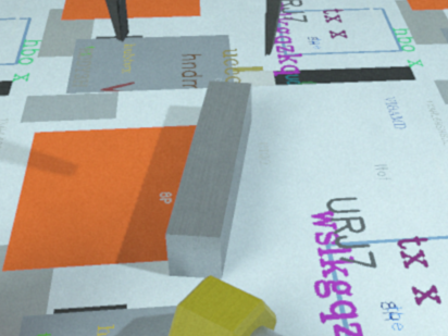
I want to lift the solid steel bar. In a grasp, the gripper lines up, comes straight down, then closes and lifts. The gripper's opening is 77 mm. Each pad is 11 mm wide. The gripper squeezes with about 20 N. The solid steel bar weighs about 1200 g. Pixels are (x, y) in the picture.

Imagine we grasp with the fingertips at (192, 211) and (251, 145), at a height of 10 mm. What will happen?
A finger hits the solid steel bar on the way in.
